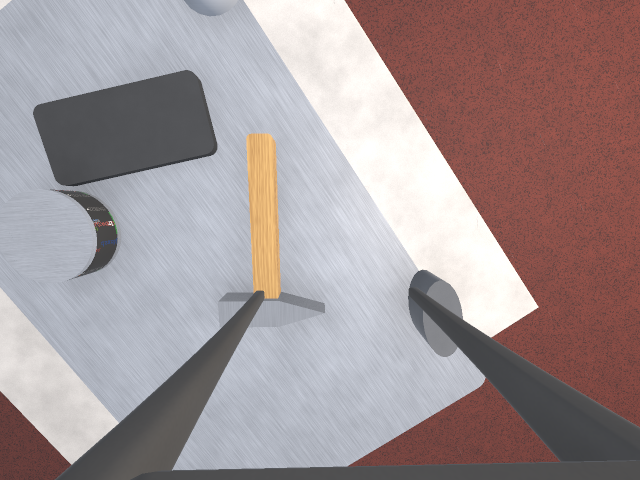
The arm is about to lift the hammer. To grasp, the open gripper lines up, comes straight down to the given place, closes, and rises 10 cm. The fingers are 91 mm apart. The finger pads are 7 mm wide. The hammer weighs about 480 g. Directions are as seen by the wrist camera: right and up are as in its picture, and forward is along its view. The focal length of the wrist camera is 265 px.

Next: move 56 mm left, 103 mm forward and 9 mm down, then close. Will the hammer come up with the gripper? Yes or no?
Yes
